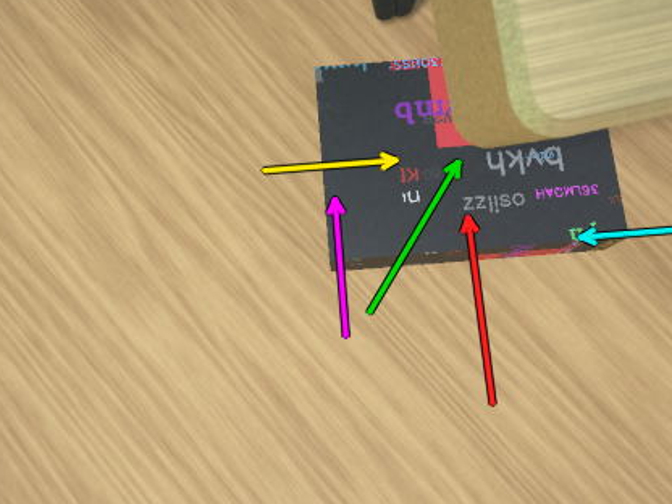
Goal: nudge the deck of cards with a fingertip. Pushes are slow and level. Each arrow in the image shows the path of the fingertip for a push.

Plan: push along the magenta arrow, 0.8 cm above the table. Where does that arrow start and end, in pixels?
From (346, 335) to (334, 199)

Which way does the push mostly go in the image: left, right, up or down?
up

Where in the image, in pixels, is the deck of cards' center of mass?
(460, 159)

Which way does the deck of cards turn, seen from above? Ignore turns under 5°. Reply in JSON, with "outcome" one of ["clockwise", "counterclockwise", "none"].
{"outcome": "clockwise"}
